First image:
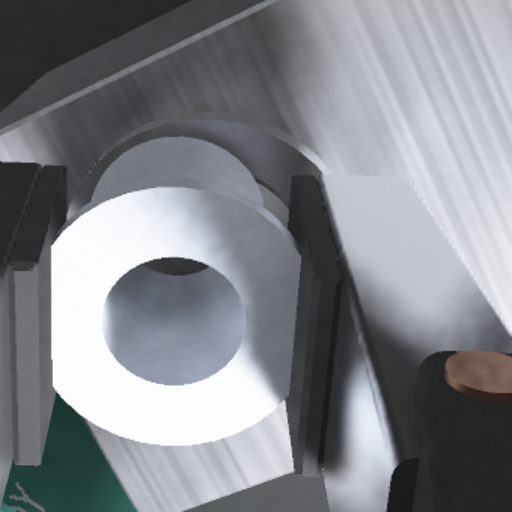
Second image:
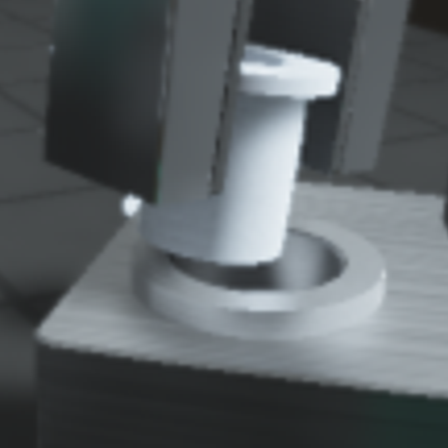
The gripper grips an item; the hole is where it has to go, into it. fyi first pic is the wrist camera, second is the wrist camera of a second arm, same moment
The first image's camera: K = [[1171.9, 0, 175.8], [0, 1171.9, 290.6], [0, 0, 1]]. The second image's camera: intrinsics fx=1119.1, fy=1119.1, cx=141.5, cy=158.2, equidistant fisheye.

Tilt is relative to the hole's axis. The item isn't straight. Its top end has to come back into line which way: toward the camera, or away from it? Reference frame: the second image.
toward

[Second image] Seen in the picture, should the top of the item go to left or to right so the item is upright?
left

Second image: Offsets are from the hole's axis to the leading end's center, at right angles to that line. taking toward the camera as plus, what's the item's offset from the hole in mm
-0.9 mm

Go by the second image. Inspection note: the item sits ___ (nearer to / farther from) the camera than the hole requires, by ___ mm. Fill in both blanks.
Farther from, 0.9 mm
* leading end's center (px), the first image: (177, 221)
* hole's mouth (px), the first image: (207, 266)
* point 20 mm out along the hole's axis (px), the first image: (178, 356)
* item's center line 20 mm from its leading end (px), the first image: (173, 317)
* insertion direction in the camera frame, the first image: [0.14, -0.38, 0.91]
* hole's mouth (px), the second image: (258, 256)
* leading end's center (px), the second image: (209, 237)
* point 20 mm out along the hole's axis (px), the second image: (267, 82)
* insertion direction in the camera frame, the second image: [-0.02, 0.95, 0.31]
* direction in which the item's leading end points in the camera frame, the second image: [-0.13, 0.96, 0.24]
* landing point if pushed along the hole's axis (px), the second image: (208, 250)
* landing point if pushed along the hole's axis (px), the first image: (179, 215)
